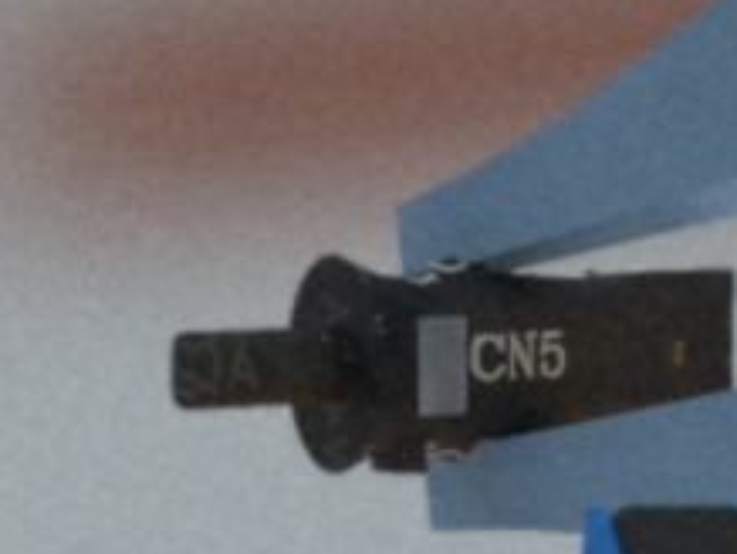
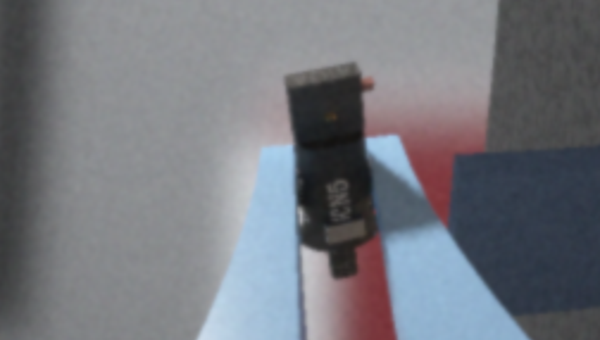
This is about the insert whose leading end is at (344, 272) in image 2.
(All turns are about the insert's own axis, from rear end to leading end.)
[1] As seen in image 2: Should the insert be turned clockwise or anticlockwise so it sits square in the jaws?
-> clockwise

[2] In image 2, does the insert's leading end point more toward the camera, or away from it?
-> away
